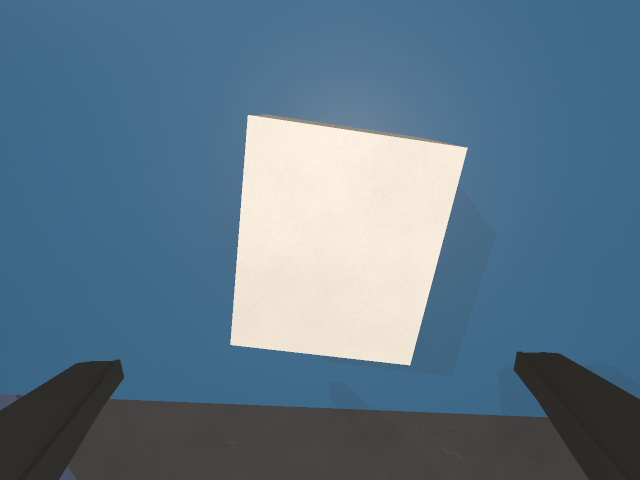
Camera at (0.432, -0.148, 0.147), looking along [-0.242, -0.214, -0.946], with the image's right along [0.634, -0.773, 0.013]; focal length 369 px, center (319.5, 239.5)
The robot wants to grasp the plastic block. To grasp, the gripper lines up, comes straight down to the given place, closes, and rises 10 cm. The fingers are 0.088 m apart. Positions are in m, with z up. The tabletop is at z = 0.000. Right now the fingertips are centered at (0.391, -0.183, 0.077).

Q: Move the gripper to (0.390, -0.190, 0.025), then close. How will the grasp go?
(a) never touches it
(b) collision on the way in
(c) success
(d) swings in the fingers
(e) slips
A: c

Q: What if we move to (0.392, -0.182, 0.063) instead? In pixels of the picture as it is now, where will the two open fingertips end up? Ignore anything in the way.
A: (147, 329) and (485, 322)

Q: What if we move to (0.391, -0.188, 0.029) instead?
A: (203, 286) and (452, 281)
